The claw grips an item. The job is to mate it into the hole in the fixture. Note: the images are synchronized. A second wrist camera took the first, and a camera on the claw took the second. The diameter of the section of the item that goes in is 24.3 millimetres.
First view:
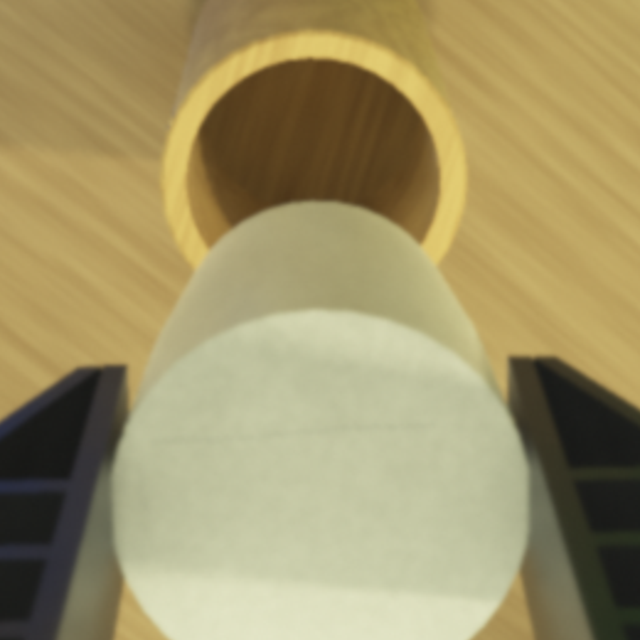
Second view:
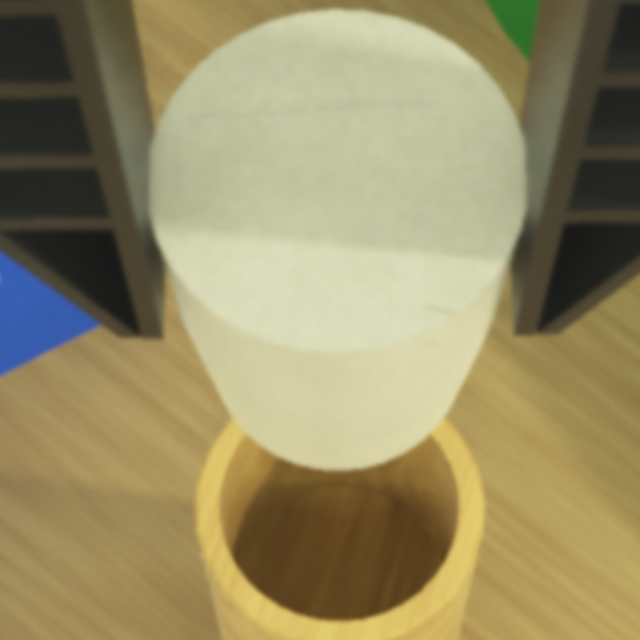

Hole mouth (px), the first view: [313, 182]
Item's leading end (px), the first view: [316, 331]
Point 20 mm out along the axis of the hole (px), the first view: [314, 244]
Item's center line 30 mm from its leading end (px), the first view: [320, 499]
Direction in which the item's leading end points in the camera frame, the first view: [-0.01, -0.29, 0.96]
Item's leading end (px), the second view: [337, 350]
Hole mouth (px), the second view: [338, 505]
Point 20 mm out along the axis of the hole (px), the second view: [338, 439]
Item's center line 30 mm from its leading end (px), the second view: [336, 185]
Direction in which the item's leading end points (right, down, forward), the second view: [0.07, 0.34, 0.94]
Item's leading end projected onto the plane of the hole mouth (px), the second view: [338, 505]
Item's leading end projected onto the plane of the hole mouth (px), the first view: [313, 182]
